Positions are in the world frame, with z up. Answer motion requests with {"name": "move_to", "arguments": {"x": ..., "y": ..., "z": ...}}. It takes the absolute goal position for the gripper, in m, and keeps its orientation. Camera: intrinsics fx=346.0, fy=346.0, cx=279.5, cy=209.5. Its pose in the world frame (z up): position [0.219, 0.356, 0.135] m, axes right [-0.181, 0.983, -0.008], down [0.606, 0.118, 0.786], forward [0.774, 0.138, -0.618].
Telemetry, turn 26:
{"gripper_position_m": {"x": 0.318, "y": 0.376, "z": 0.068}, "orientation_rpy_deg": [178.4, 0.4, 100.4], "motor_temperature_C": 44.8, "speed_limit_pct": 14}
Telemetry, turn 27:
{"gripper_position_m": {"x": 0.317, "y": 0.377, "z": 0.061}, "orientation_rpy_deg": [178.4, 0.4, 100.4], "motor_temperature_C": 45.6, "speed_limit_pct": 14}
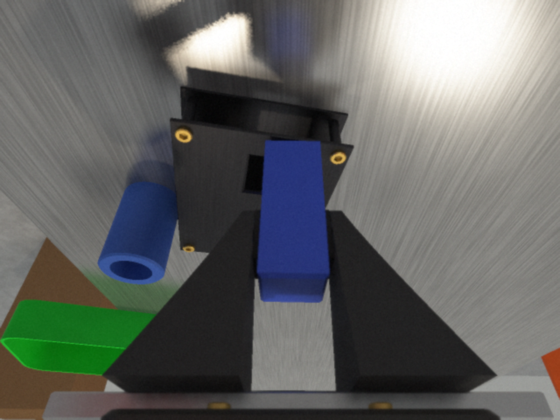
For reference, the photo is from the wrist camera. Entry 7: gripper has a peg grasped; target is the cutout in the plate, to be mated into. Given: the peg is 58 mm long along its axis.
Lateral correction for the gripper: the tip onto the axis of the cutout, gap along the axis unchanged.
{"name": "move_to", "arguments": {"x": 0.337, "y": 0.372, "z": 0.061}}
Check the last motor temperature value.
45.6 C
